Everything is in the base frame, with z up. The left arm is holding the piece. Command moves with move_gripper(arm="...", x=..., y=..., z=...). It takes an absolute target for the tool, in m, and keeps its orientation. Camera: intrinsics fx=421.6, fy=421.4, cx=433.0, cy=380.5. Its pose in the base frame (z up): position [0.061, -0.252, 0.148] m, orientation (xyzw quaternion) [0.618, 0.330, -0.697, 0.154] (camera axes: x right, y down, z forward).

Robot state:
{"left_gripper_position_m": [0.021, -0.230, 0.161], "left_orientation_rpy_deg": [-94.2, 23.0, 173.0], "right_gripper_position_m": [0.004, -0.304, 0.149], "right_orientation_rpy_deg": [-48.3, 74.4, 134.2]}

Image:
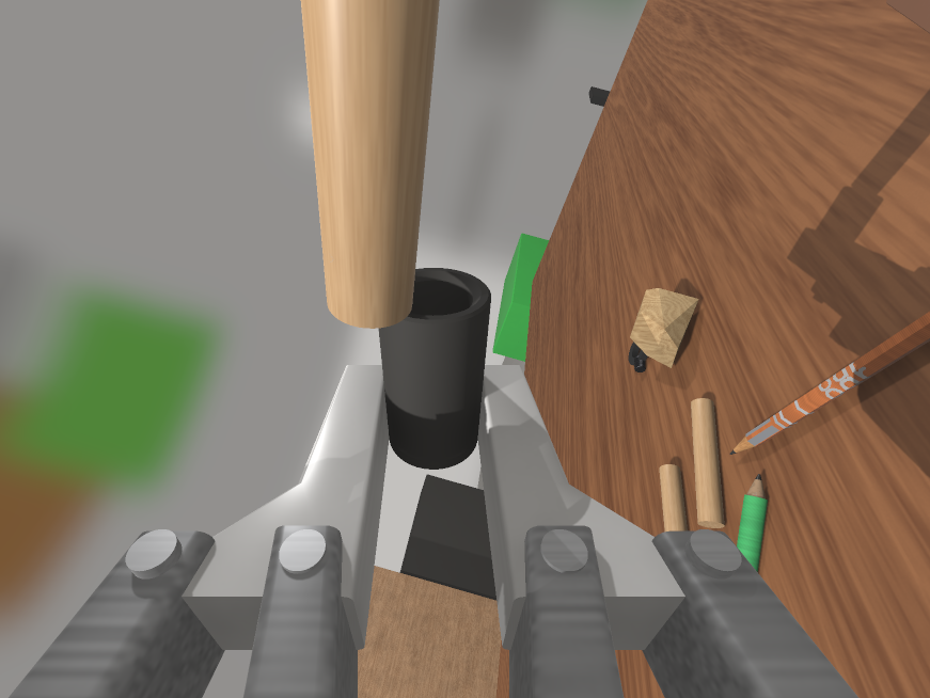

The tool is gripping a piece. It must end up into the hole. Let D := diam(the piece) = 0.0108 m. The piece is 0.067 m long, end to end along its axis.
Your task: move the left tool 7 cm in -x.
move_gripper(arm="left", x=-0.049, y=-0.230, z=0.161)

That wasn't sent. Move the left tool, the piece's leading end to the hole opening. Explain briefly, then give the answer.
Now at [0.021, -0.230, 0.161]
Move by [-0.007, 0.000, -0.007]
x: 0.021 - 0.007 = 0.014
y: -0.230 + 0.000 = -0.230
z: 0.161 - 0.007 = 0.154
So: move_gripper(arm="left", x=0.014, y=-0.230, z=0.154)
